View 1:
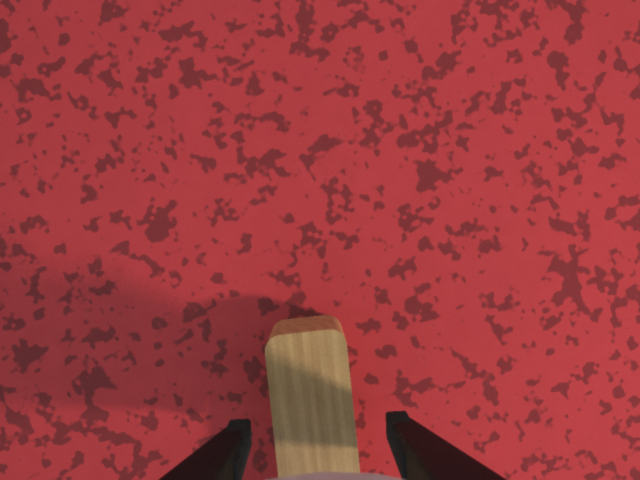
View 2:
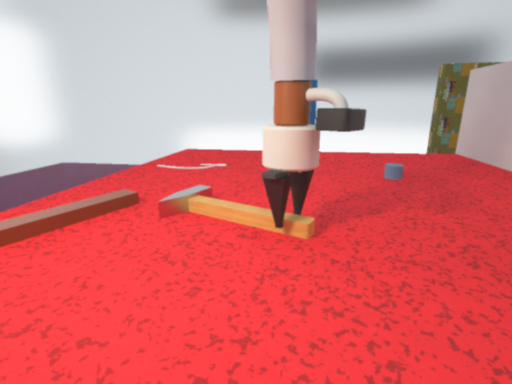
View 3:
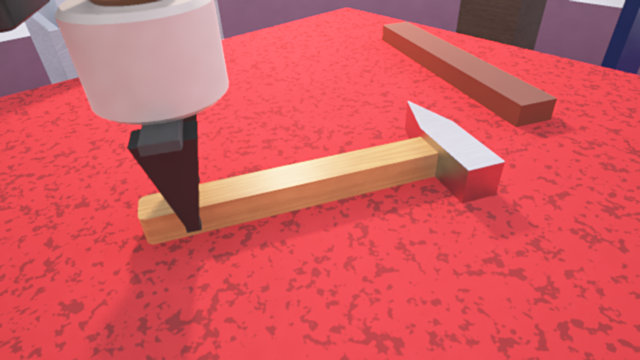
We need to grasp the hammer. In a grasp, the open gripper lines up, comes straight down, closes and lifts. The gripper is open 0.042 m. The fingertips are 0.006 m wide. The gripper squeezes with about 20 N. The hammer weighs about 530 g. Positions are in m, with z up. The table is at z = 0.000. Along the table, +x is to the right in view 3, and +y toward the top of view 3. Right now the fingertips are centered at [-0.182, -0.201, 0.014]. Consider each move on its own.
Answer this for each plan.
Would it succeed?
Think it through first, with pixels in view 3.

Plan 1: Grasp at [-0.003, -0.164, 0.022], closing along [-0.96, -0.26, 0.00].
Open fingertips: [435, 158] and [489, 148]
Their height above the table: 0.022 m
Way in: clear.
The fingers overlap it by 0.005 m from their tips.
Width at the pads: 0.027 m
Once gripped, the pads press on it head-on.
Weight: about 530 g
Center of mass: [431, 155], 0.021 m horizontally from the middle of where it's gripped
The pads can hold that.
Answer: Yes.

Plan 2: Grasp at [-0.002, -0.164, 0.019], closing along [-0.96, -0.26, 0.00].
Open fingertips: [434, 161] and [489, 151]
Their height above the table: 0.019 m
Way in: clear.
The fingers overlap it by 0.008 m from their tips.
Width at the pads: 0.026 m
Once gripped, the pads press on it head-on.
Weight: about 530 g
Center of mass: [431, 155], 0.021 m horizontally from the middle of where it's gripped
The pads can hold that.
Answer: Yes.

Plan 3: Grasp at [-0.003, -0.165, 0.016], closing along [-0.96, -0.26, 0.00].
Open fingertips: [433, 166] and [487, 155]
Their height above the table: 0.016 m
Way in: clear.
The fingers overlap it by 0.011 m from their tips.
Width at the pads: 0.026 m
Once gripped, the pads press on it head-on.
Weight: about 530 g
Center of mass: [431, 155], 0.022 m horizontally from the middle of where it's gripped
The pads can hold that.
Answer: Yes.
